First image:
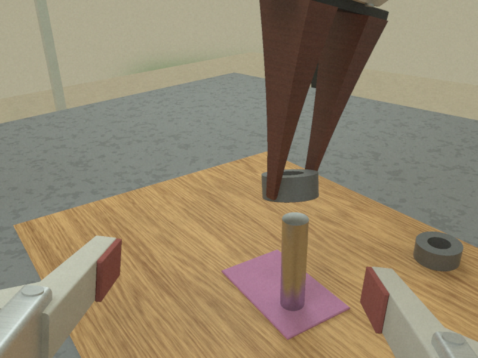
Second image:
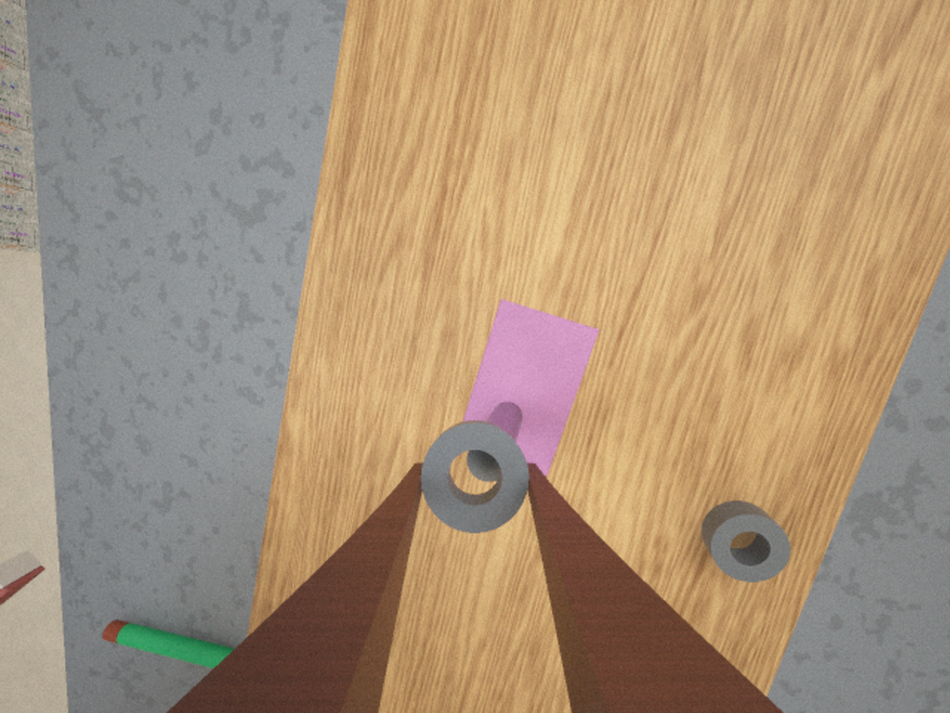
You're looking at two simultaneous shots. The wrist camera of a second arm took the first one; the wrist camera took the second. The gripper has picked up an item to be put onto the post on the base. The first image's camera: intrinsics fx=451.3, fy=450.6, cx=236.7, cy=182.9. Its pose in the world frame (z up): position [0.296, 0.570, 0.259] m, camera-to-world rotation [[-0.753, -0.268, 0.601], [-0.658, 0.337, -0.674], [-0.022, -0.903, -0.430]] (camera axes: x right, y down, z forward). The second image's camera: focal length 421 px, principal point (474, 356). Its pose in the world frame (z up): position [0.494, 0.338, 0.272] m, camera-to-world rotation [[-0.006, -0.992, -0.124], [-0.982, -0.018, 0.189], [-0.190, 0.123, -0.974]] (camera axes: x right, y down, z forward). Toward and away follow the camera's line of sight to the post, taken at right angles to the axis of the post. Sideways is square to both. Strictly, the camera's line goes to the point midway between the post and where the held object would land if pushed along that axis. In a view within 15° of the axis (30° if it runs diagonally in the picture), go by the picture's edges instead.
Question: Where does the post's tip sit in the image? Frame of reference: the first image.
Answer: (295, 218)

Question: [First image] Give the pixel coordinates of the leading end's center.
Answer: (290, 196)

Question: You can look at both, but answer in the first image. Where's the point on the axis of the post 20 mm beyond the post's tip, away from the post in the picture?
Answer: (296, 190)

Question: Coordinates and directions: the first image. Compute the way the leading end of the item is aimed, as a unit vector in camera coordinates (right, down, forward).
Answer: [0.05, 0.99, 0.16]

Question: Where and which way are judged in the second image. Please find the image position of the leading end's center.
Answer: (475, 469)

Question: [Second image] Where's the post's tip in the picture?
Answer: (487, 461)

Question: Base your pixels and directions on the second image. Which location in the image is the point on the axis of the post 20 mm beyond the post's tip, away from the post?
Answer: (478, 482)

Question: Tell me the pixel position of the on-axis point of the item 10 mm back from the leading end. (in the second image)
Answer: (475, 474)

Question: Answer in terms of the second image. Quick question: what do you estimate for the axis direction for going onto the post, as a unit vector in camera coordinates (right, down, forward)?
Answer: [0.19, -0.12, 0.97]

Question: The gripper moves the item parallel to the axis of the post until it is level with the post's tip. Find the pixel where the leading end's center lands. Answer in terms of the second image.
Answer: (482, 453)

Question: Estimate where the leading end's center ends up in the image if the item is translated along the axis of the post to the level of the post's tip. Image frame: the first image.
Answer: (289, 218)

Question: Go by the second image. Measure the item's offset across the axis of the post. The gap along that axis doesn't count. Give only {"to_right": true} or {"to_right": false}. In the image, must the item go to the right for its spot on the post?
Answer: {"to_right": true}

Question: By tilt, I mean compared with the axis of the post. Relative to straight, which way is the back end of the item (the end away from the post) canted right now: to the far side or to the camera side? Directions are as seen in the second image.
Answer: Camera side

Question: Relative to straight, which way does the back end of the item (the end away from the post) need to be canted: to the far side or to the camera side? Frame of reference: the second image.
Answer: Far side

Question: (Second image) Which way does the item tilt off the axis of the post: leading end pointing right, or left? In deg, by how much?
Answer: 5° left

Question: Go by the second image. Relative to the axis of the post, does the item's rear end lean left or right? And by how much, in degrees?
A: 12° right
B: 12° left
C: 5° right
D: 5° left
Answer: C

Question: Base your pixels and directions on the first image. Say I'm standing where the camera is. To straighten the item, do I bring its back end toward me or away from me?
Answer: Toward

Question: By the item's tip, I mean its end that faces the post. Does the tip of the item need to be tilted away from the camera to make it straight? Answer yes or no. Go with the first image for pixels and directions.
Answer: yes
